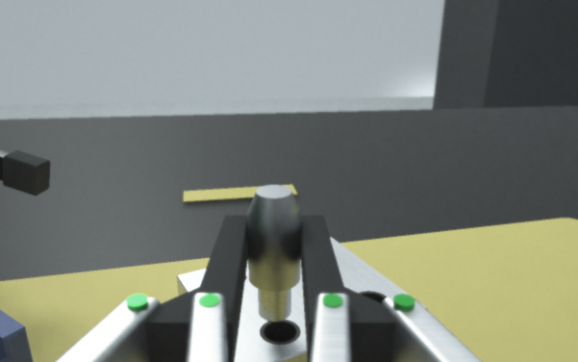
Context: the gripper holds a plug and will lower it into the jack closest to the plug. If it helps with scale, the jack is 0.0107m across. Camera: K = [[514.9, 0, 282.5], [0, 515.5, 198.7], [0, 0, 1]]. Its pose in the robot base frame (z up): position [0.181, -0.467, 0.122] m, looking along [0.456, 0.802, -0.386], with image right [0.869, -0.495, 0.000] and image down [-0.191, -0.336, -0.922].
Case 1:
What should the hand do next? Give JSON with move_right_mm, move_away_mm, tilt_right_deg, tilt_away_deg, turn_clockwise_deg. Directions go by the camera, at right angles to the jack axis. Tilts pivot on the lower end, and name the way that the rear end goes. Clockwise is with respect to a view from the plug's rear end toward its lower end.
{"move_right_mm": 1.7, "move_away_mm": -0.1, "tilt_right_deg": 0, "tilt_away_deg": 0, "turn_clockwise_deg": 0}

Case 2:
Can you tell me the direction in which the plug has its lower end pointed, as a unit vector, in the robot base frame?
[0.00, 0.00, -1.00]

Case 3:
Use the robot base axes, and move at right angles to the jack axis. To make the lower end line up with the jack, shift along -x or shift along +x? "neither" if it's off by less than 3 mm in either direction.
neither

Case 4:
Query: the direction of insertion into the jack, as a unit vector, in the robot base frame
[0.00, 0.00, -1.00]

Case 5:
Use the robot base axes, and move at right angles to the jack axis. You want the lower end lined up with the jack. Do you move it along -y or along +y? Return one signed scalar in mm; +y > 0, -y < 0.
-0.9

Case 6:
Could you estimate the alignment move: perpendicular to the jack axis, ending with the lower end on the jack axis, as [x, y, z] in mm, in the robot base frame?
[1.4, -0.9, 0.0]

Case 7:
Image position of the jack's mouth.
[280, 331]

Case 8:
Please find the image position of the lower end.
[274, 315]

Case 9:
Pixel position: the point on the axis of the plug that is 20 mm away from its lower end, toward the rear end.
[274, 260]

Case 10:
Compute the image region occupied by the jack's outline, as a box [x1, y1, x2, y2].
[263, 321, 296, 342]

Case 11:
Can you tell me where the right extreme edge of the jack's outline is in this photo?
[296, 331]

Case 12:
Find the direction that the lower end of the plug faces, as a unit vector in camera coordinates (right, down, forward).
[0.00, 0.92, 0.38]

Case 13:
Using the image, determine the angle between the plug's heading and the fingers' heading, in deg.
90

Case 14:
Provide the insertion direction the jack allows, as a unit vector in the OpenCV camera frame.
[0.00, 0.92, 0.39]

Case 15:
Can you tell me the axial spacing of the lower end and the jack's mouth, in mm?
6.1

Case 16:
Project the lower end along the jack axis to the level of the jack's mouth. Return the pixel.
[274, 331]

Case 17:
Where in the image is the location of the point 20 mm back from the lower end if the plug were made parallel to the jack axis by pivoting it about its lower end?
[274, 260]

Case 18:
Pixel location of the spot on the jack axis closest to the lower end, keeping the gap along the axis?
[280, 315]
